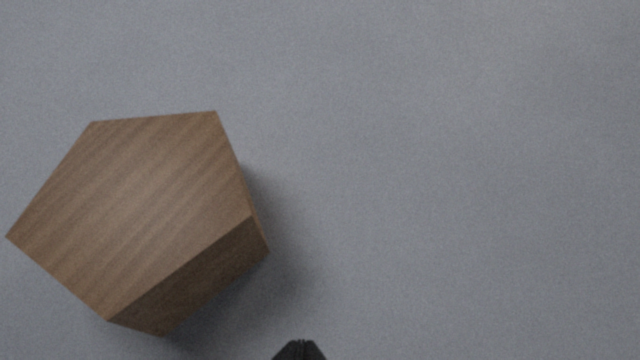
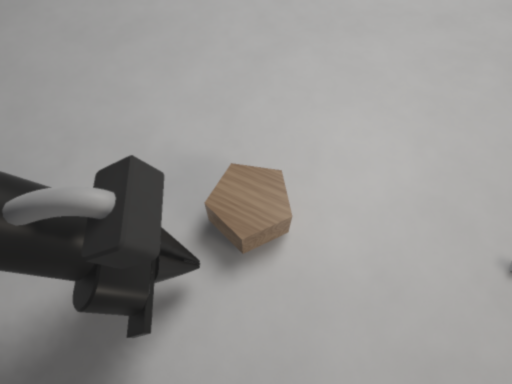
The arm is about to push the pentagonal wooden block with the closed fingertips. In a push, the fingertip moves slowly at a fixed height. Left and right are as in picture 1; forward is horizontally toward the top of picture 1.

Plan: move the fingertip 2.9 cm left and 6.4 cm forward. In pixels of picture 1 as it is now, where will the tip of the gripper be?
(233, 172)

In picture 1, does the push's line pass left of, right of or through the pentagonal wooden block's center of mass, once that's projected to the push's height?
Right of it

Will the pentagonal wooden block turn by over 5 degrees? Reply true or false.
true

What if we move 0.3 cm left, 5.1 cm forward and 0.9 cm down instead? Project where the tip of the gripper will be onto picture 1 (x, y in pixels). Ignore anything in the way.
(300, 210)

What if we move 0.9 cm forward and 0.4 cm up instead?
(301, 320)
